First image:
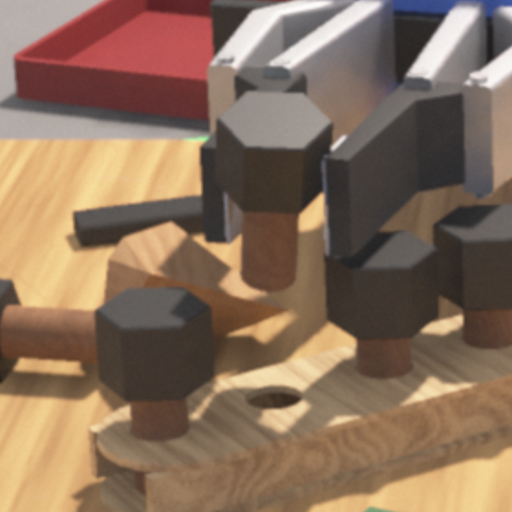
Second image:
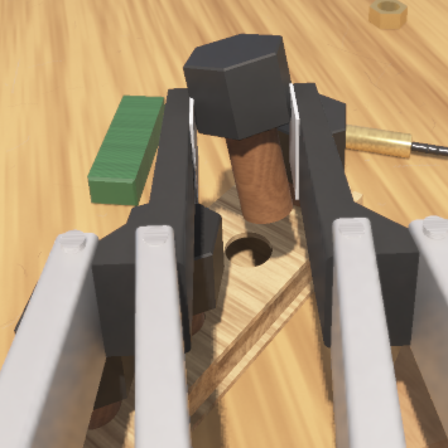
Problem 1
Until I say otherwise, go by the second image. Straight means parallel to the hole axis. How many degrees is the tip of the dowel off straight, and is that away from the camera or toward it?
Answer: 12°, toward the camera
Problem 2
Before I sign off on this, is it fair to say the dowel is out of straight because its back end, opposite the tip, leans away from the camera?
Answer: Yes
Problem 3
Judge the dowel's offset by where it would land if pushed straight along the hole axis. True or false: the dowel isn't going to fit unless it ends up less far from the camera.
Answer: False
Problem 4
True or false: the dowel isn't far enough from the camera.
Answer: True
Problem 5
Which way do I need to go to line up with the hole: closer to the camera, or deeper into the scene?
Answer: Deeper into the scene.
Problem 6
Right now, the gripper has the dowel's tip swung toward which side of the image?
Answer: Right
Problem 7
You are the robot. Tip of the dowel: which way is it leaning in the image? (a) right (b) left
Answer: a
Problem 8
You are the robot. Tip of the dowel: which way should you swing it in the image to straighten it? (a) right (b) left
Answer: b
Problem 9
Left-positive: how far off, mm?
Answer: -5.5 mm
